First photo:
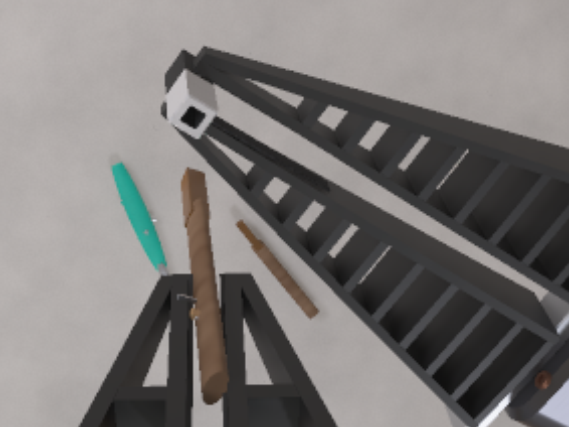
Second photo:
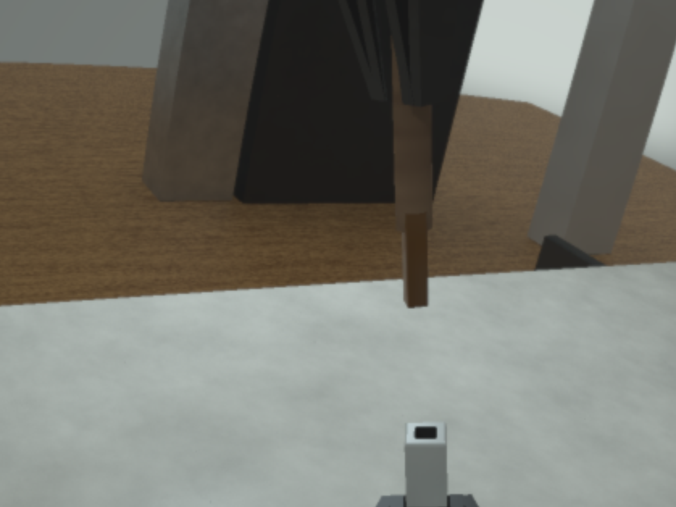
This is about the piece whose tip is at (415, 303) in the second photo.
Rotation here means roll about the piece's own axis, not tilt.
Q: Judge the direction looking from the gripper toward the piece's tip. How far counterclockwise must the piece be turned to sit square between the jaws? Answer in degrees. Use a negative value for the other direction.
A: 21

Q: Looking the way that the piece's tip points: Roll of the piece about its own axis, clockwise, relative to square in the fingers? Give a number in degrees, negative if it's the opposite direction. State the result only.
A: 21
